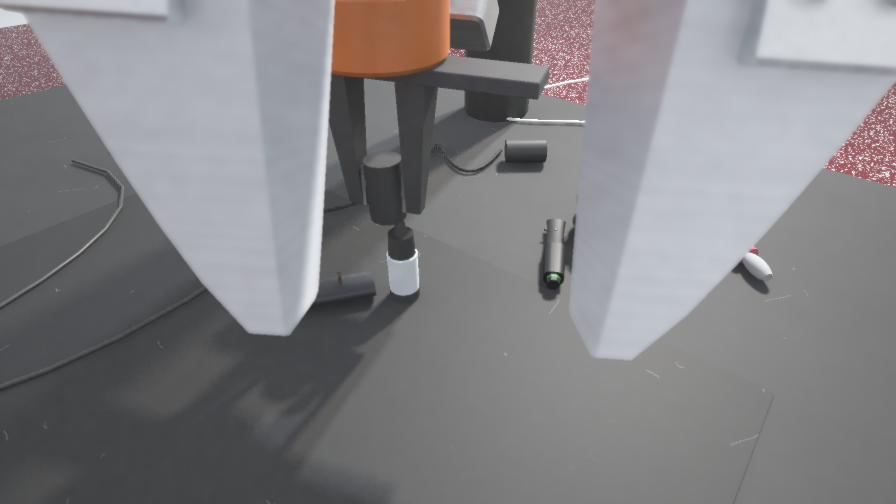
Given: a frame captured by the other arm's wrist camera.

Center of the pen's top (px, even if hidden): (399, 219)
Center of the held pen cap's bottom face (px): (388, 216)
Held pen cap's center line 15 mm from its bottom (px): (385, 188)
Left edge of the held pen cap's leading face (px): (370, 217)
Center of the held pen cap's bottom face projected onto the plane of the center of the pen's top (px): (388, 216)
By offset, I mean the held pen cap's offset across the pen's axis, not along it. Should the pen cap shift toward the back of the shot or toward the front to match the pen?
Toward the front
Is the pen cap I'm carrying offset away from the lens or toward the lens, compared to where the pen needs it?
It's offset away from the lens.
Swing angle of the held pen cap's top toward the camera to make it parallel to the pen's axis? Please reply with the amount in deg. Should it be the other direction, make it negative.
1
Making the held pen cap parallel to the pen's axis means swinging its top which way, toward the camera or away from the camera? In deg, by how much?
1 degree toward
